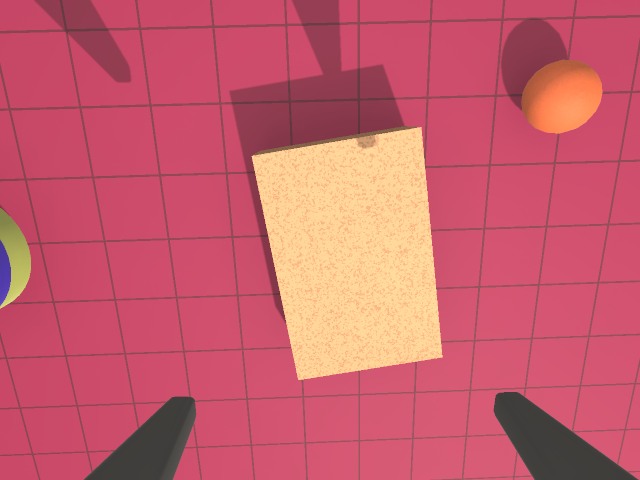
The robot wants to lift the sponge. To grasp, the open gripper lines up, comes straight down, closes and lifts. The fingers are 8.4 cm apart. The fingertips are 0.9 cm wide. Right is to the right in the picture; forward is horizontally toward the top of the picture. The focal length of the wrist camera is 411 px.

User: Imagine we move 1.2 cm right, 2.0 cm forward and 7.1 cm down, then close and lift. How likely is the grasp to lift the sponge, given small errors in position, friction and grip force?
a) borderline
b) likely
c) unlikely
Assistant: c

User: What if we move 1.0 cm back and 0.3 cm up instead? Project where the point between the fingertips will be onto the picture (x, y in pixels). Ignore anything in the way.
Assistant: (346, 445)

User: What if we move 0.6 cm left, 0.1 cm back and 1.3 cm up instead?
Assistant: (326, 441)

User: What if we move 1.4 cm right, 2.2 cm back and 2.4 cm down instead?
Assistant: (380, 412)

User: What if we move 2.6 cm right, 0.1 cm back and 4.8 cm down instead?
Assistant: (401, 326)

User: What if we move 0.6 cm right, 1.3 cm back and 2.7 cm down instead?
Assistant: (357, 385)

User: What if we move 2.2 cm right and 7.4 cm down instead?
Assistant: (380, 296)

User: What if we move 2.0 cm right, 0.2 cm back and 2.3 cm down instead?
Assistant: (399, 363)

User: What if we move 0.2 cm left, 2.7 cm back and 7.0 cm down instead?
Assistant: (327, 355)
